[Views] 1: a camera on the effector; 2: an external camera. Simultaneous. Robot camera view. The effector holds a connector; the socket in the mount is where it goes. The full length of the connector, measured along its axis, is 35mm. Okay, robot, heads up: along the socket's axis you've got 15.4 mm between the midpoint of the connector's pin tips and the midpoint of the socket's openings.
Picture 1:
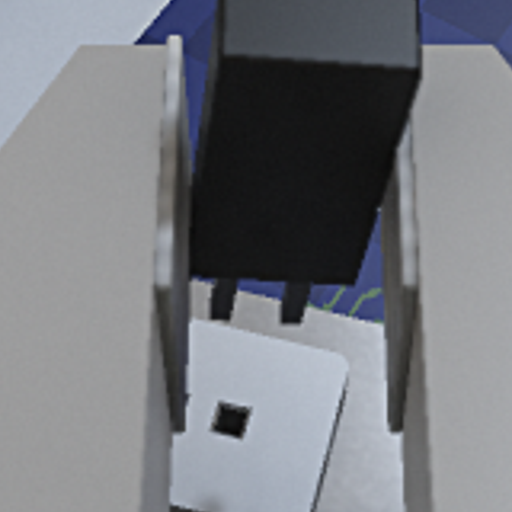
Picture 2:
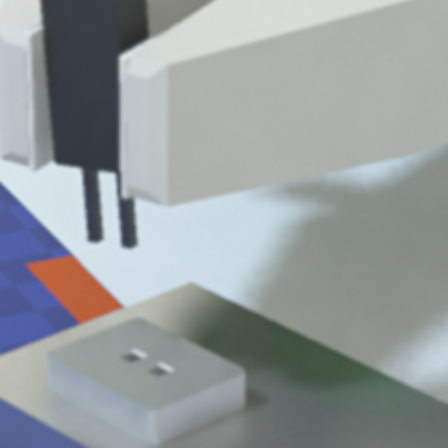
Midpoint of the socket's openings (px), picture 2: (145, 362)
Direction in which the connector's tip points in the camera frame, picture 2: [0.11, 0.90, 0.43]
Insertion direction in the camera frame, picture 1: [-0.02, 0.57, 0.82]
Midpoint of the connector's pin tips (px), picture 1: (255, 313)
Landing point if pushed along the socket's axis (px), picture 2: (114, 355)
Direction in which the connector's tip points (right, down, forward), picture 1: [-0.12, 0.54, 0.83]
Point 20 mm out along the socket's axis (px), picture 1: (193, 287)
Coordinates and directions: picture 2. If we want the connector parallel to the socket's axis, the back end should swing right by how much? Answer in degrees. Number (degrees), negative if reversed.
+4
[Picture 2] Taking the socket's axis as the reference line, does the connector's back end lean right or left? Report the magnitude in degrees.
4° left
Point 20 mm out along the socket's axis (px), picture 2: (144, 215)
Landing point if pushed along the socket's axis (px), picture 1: (254, 406)
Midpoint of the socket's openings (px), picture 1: (199, 412)
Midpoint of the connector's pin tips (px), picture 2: (112, 243)
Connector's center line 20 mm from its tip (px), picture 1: (288, 167)
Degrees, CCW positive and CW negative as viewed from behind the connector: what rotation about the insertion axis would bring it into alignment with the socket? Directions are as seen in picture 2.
-15°
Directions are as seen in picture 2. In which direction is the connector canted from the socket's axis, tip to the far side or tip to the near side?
Near side
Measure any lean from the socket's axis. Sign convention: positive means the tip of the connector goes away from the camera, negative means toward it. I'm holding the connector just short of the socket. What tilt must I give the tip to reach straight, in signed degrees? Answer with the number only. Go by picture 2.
4
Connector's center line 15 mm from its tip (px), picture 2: (103, 126)
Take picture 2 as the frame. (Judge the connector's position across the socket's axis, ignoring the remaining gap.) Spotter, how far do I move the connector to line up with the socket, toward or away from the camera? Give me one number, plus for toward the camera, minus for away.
+2.0 mm
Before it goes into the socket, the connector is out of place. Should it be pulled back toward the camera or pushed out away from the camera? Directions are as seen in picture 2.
Pulled back
